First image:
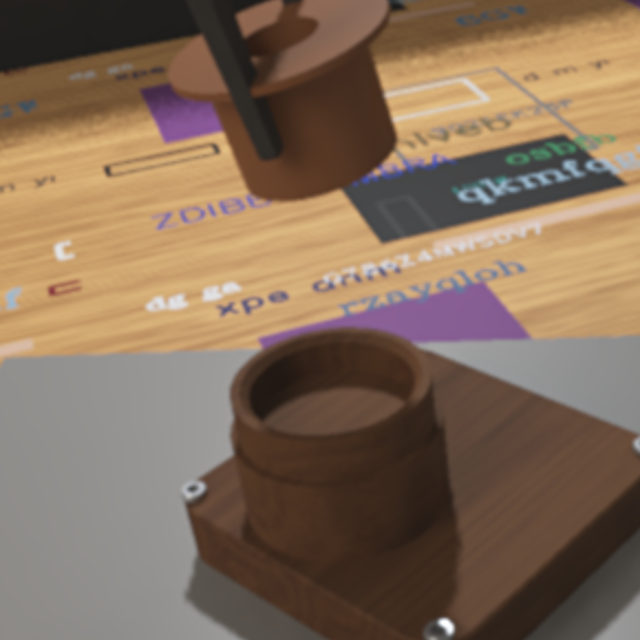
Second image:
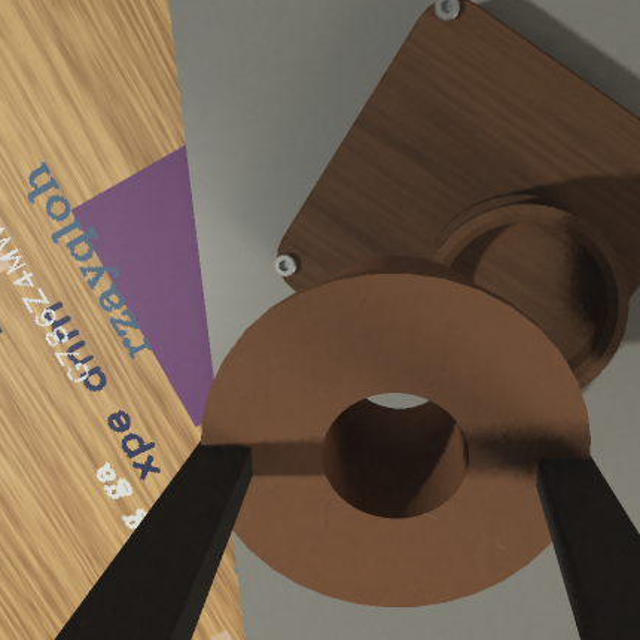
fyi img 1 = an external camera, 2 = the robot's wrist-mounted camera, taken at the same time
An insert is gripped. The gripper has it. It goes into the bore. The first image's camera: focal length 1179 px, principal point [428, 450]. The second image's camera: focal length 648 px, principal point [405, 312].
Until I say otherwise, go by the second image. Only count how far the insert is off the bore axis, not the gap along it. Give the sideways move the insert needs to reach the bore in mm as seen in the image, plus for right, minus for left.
+26 mm

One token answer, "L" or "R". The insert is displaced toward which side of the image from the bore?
L

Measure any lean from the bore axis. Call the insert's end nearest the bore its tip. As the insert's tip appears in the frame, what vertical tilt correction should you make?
Tip tilted down

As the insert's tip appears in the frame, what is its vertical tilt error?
Tip tilted up

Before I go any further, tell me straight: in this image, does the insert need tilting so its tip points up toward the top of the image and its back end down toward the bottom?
No

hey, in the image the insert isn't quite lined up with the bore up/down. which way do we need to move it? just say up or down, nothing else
up

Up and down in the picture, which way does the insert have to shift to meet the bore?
Up

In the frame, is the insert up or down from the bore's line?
It's down from the line in the frame.

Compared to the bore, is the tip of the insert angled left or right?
Left.

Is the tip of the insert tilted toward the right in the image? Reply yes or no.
no
